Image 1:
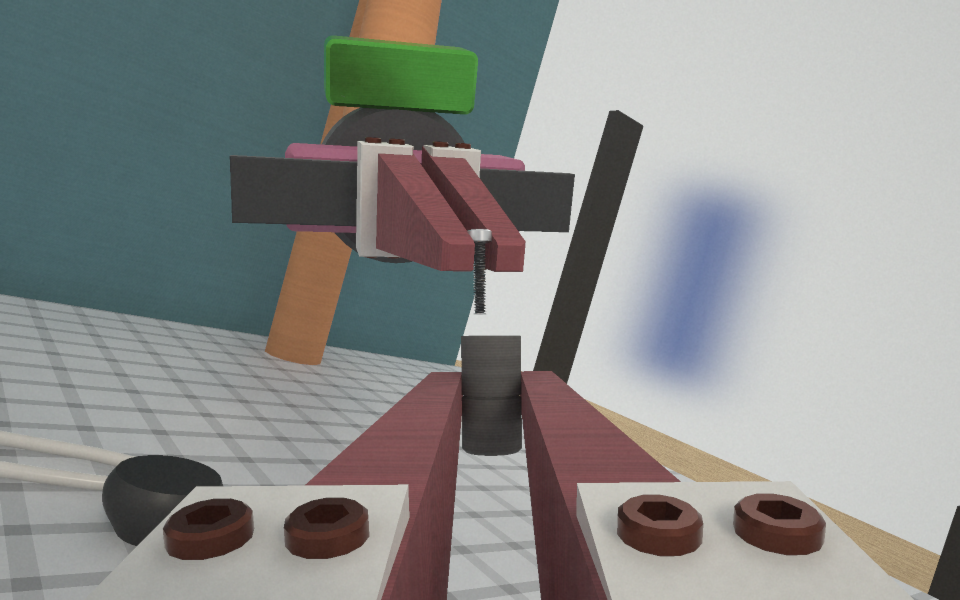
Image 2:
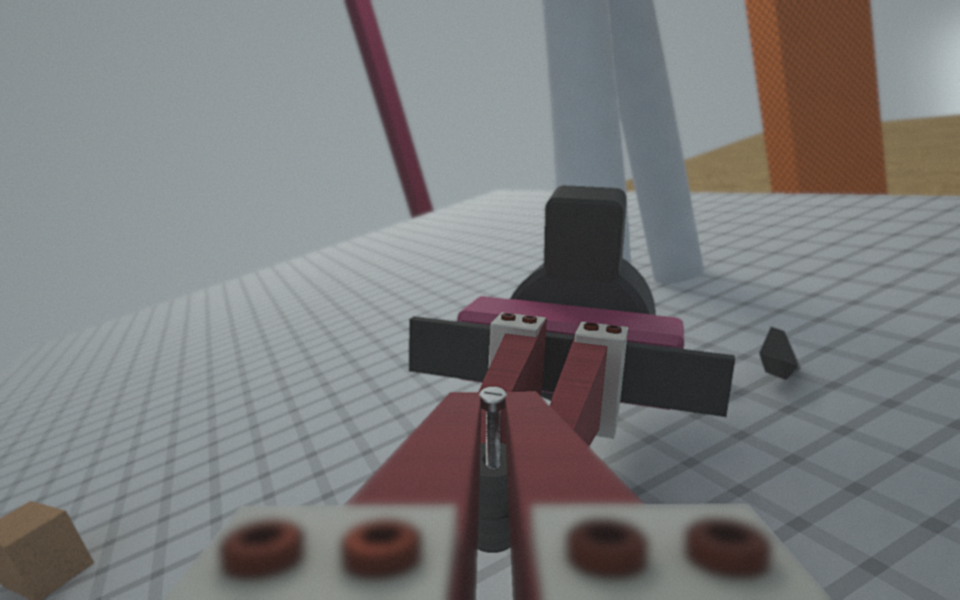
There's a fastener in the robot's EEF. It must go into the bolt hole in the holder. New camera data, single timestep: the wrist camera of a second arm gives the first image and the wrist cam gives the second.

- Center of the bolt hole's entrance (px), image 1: x=490, y=335
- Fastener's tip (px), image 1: x=480, y=314
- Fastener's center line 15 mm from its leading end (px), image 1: x=479, y=246
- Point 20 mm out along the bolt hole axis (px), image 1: x=489, y=240
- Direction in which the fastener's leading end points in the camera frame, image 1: [0.01, 1.00, -0.02]
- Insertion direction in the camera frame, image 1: [0.01, 1.00, -0.02]
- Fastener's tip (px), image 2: x=493, y=464
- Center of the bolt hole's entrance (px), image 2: x=491, y=458
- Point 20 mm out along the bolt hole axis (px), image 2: x=491, y=386
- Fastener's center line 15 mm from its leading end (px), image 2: x=493, y=407
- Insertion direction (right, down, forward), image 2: [0.01, 0.89, 0.45]
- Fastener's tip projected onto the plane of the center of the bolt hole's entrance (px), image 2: x=493, y=481
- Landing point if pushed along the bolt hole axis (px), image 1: x=480, y=335
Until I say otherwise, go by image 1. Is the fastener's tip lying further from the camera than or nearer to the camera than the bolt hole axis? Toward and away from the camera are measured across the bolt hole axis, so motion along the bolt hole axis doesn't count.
Further
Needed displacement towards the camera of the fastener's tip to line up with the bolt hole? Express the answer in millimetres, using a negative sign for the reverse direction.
7.3
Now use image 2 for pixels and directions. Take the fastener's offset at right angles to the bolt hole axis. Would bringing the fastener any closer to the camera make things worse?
Yes
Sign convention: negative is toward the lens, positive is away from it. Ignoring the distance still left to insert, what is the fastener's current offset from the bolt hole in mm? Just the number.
-7.6
